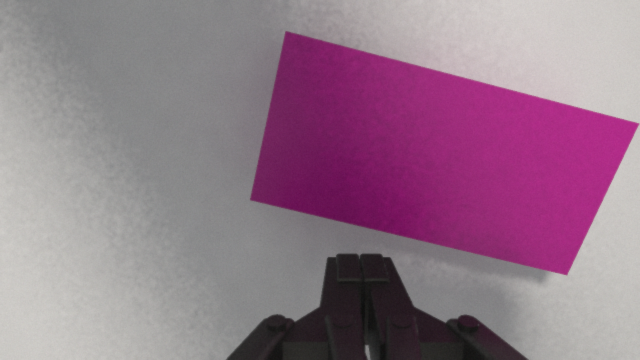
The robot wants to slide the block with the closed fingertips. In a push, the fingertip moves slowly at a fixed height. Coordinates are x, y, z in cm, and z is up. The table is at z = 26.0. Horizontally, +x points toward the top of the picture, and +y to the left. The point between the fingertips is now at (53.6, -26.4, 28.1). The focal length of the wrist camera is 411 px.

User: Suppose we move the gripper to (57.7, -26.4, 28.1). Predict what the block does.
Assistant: It slides, and turns clockwise by about 30° (seen from above).

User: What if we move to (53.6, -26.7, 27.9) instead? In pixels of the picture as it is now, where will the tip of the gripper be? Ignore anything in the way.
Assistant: (366, 279)
